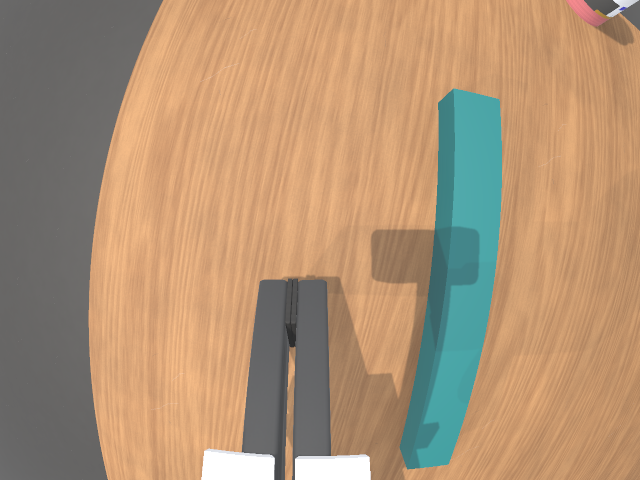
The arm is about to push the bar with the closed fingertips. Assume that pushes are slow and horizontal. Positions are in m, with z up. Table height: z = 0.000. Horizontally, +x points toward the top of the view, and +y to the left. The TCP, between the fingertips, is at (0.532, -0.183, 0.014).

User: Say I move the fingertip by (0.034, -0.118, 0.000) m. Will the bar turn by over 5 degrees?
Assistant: Yes

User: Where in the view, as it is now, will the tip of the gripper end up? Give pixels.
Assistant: (535, 216)

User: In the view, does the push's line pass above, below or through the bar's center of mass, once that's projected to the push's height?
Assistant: Above it
